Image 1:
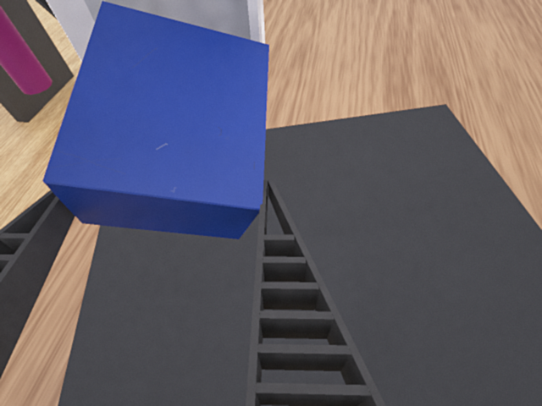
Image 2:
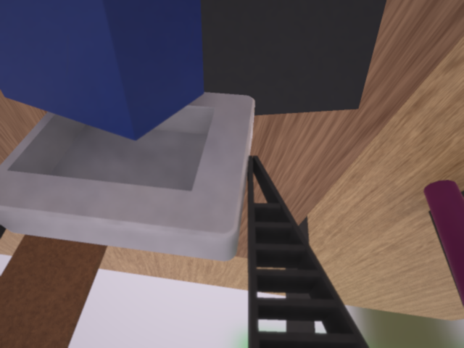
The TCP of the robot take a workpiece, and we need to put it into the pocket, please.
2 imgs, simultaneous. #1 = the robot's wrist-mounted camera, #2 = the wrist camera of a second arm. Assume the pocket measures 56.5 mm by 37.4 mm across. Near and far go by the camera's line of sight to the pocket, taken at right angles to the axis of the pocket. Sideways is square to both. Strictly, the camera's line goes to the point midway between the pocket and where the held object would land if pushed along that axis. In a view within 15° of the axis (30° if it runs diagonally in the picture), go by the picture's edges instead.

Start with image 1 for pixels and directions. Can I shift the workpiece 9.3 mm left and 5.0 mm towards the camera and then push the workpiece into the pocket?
Not yet. Tilt the workpiece's rear end 5.7° left and 10.5° towards the camera, pivoting on its leading end. Roll it 18.2° counterclockwise, as seen from its rear end. Then make that move, and push it straight in.
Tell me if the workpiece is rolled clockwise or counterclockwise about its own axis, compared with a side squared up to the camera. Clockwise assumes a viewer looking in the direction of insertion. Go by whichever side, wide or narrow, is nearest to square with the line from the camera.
counterclockwise
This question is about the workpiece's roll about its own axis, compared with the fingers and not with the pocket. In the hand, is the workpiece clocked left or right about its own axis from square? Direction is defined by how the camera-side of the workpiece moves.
right
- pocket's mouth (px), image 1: [172, 25]
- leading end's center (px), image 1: [189, 62]
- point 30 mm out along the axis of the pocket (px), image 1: [153, 75]
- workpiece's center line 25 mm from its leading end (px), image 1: [180, 117]
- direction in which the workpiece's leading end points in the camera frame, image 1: [0.03, -0.93, 0.37]
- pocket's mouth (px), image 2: [121, 135]
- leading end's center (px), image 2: [108, 96]
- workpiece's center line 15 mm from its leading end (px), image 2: [94, 47]
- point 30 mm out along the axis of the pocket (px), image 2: [80, 45]
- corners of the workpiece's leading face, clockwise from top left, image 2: [5, 98], [91, 67], [204, 94], [135, 142]
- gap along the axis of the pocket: 8.6 mm
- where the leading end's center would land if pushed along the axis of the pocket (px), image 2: [117, 116]
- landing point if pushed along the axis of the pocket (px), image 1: [192, 49]
